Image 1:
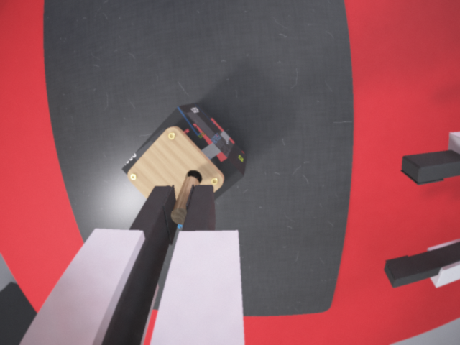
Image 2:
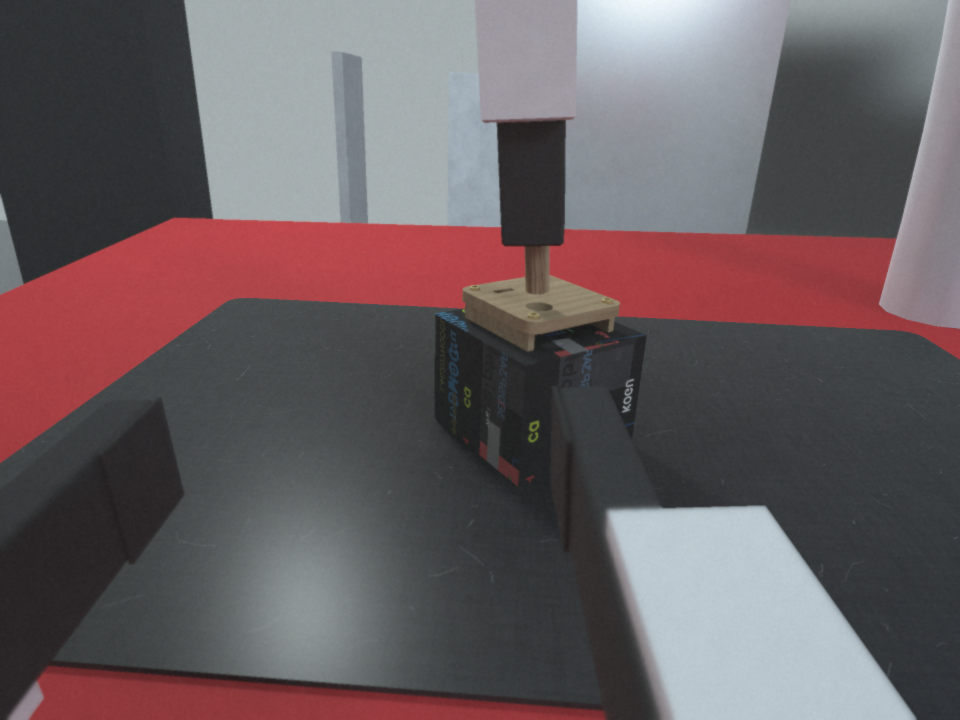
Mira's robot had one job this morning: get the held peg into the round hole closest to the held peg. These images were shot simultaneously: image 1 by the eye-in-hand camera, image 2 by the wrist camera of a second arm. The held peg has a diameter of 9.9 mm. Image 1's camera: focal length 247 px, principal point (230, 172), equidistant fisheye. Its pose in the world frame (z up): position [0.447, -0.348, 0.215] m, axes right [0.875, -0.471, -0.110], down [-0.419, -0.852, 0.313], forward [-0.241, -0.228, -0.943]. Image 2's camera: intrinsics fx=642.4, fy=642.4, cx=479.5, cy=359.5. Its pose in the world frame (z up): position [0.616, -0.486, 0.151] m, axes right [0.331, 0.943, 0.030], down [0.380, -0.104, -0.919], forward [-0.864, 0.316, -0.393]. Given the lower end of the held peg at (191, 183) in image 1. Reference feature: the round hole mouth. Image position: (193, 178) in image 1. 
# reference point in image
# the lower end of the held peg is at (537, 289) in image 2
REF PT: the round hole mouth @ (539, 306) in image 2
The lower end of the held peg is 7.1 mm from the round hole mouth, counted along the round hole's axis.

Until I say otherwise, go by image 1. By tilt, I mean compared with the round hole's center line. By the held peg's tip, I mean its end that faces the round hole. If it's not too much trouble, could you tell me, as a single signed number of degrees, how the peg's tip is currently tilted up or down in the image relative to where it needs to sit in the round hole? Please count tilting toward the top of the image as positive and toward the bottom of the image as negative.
+4°
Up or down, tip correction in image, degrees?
Down 4°
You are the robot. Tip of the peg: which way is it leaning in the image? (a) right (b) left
b
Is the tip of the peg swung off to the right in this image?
No.
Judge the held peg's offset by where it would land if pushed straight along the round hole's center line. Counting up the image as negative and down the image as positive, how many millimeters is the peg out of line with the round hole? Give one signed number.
+1.3 mm
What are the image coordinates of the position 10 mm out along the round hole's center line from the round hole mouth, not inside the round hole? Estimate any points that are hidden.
(189, 183)
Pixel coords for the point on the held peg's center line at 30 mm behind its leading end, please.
(183, 207)
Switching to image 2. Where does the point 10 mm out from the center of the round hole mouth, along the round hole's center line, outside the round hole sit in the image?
(541, 283)
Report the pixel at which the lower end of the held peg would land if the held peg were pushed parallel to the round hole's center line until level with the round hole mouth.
(536, 306)
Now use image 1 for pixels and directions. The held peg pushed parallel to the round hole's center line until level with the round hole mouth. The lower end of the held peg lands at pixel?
(193, 179)
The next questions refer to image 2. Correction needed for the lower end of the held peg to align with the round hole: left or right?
right
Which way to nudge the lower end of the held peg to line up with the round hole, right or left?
right
